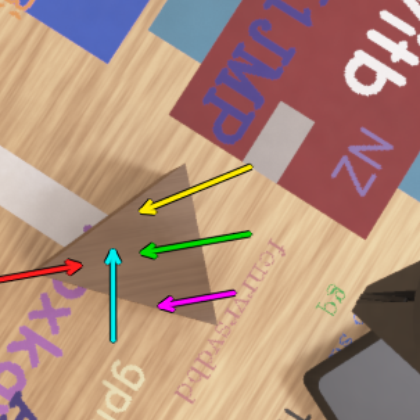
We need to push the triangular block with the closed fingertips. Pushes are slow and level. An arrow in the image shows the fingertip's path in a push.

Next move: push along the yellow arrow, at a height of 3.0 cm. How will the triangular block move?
It slides, and turns counterclockwise by about 35° (seen from above).
